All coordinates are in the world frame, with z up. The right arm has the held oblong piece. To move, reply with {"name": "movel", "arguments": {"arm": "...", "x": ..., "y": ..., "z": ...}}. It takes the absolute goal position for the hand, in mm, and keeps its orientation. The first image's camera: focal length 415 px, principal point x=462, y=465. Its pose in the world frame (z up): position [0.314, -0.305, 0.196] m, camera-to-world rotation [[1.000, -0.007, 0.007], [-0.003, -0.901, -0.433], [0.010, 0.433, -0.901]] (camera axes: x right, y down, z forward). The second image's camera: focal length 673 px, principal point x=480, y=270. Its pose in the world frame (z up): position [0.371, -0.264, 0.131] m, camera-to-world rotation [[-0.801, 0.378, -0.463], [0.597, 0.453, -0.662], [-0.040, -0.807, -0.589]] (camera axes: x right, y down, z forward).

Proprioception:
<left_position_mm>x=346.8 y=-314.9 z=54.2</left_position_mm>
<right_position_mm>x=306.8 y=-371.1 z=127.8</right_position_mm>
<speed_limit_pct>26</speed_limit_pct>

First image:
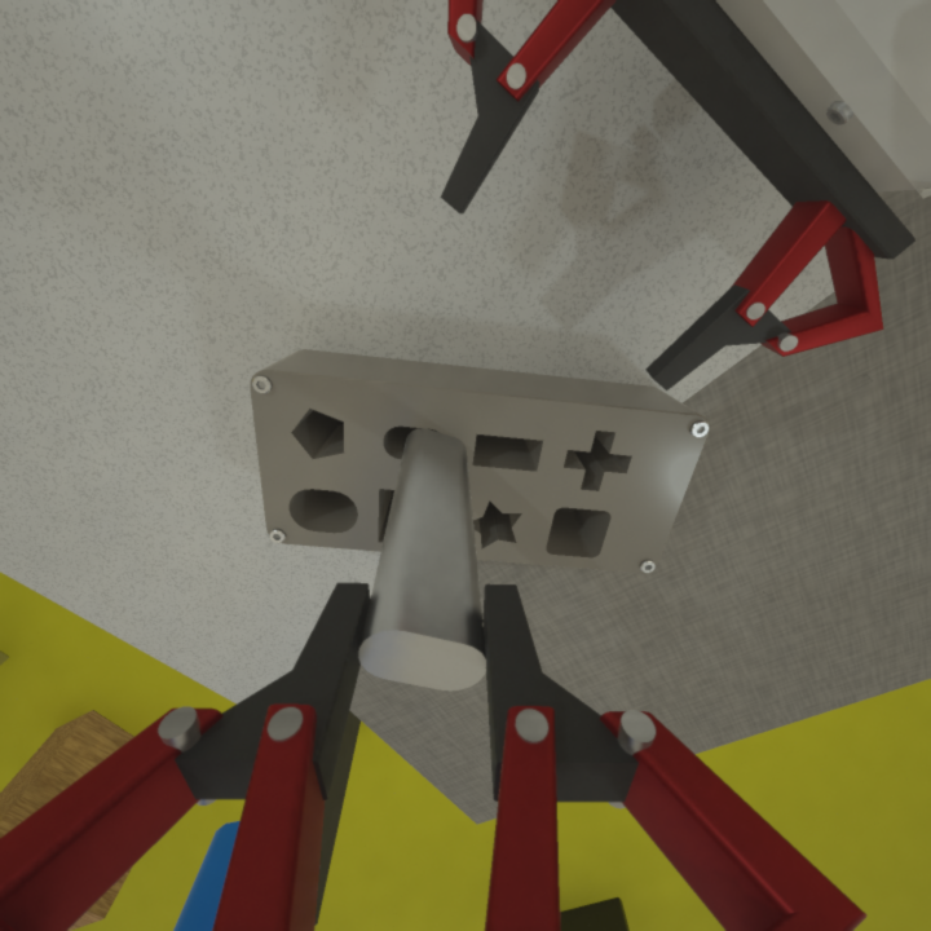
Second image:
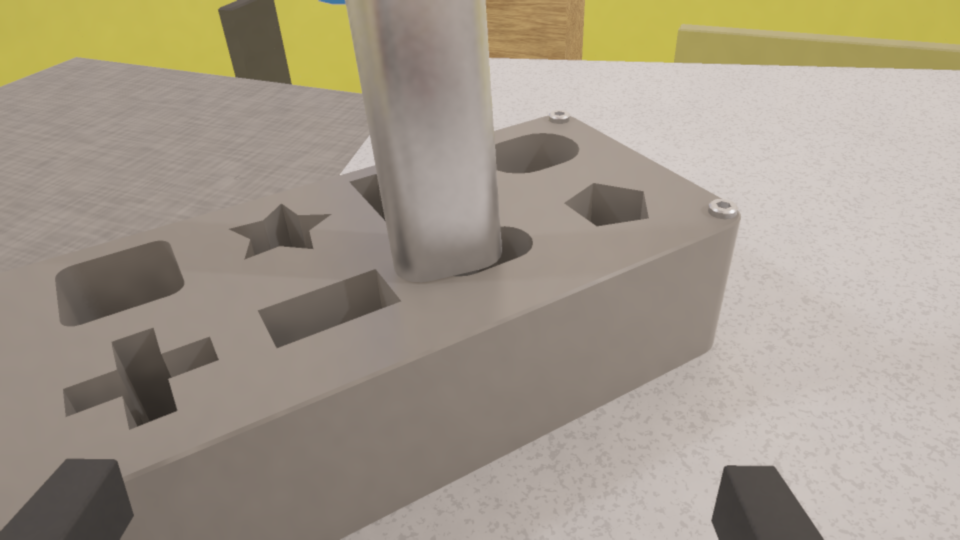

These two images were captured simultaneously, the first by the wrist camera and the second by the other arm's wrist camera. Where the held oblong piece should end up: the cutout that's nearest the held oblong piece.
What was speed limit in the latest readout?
26%

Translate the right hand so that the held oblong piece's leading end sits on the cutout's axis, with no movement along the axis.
{"name": "movel", "arguments": {"arm": "right", "x": 298.3, "y": -369.5, "z": 127.8}}
